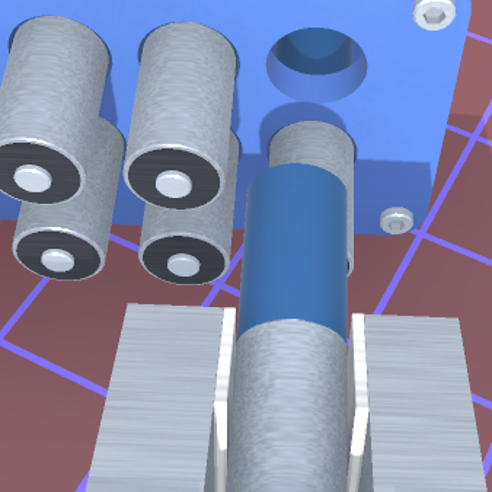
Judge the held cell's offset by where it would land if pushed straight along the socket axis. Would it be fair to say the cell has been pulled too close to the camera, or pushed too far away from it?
pushed
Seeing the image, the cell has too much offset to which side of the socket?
The left
